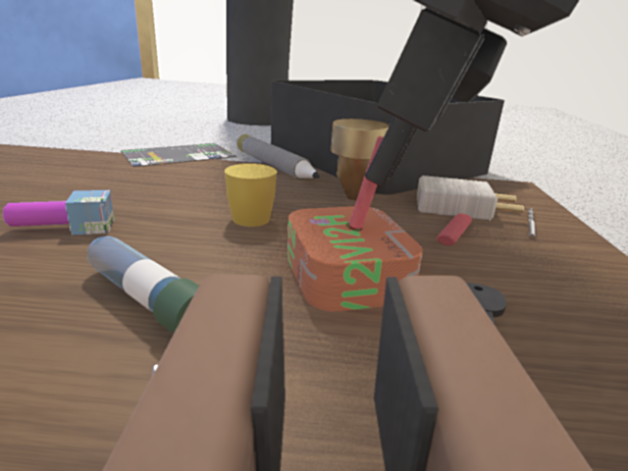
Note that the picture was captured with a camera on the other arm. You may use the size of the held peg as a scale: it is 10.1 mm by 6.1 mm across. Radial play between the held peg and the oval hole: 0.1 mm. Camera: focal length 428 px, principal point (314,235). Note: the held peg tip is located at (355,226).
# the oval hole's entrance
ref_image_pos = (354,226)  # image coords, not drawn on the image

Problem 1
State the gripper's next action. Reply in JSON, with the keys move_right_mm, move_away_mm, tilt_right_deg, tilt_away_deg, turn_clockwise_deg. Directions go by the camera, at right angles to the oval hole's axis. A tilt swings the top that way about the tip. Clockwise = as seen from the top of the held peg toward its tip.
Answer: {"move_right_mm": -0.7, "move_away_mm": 2.5, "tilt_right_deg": -12, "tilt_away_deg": -10, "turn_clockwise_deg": -37}
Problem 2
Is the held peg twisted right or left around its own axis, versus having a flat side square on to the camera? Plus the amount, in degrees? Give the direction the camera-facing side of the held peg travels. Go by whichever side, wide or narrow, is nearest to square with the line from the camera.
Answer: left, 11°
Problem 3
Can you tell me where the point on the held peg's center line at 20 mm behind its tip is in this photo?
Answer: (369,183)
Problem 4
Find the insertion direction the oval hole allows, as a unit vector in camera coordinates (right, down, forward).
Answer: [-0.05, 0.91, 0.42]
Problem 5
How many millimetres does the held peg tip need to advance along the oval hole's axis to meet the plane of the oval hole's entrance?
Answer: 1.2 mm
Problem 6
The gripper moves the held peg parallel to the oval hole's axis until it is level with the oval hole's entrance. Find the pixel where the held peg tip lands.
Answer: (355,228)
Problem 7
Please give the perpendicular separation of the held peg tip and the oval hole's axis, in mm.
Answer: 2.6 mm
